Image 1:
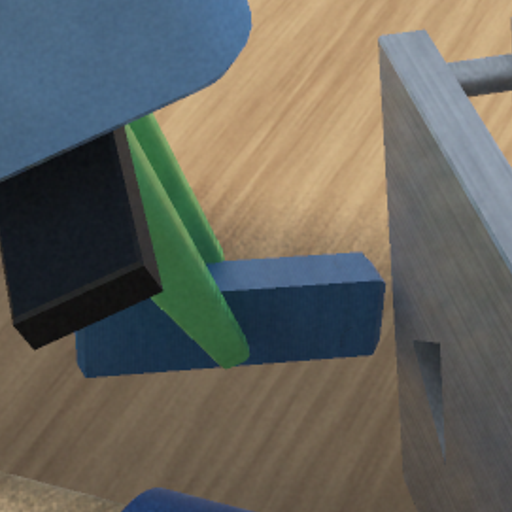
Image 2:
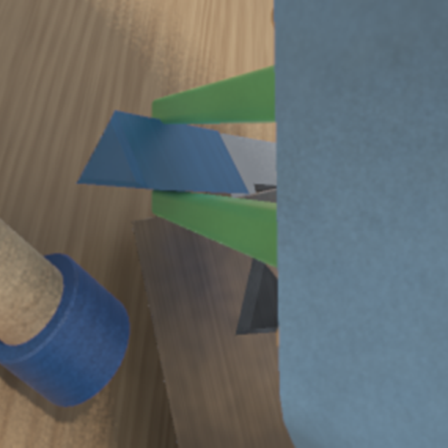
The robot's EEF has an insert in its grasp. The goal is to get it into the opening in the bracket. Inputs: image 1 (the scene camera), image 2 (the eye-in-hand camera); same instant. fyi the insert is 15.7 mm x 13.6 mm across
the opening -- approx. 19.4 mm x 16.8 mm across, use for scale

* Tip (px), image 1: [378, 295]
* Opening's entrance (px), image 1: [432, 382]
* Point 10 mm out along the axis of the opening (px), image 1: [359, 396]
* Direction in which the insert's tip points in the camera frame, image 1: [0.96, -0.06, 0.26]
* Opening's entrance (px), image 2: [268, 304]
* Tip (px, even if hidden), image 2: [219, 171]
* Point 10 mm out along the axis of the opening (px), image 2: [245, 312]
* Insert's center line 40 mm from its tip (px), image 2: [119, 161]
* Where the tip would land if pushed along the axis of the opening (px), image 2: [220, 171]
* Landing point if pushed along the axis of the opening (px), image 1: [383, 294]
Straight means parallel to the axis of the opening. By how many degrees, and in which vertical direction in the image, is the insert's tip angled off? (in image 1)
6° down
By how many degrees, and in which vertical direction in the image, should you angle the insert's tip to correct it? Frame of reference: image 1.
6° up
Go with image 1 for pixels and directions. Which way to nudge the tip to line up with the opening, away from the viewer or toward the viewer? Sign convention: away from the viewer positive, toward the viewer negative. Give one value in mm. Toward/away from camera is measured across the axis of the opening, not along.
-26.4
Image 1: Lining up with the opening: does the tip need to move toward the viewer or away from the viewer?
Toward
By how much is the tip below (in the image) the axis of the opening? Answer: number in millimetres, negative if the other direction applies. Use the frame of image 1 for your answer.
-13.3
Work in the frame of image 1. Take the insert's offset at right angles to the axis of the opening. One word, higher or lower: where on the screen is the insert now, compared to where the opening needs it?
higher
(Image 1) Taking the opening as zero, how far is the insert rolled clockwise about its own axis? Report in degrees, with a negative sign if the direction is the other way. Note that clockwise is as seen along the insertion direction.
16
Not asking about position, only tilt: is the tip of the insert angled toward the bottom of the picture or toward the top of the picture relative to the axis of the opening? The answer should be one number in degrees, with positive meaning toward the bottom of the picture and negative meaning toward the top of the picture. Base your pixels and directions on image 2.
3
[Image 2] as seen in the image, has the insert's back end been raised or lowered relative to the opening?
it's been raised.
